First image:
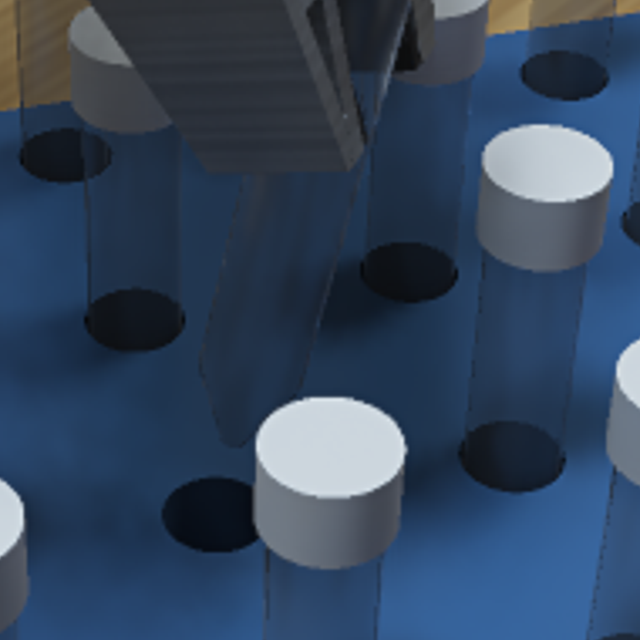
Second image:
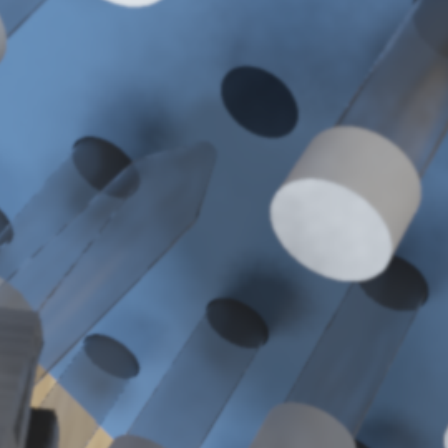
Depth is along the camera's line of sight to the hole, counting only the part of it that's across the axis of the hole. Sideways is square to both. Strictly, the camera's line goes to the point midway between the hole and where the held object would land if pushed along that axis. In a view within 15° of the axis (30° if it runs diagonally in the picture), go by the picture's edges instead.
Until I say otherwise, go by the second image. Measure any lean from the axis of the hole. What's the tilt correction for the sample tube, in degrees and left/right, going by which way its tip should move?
7° left

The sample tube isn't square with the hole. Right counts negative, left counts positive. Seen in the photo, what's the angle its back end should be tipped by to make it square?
-7°

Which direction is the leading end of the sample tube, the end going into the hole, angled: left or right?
right

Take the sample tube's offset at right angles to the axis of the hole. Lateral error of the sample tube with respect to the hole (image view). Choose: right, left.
Left

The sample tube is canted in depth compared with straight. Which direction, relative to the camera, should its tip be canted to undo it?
Away from the camera
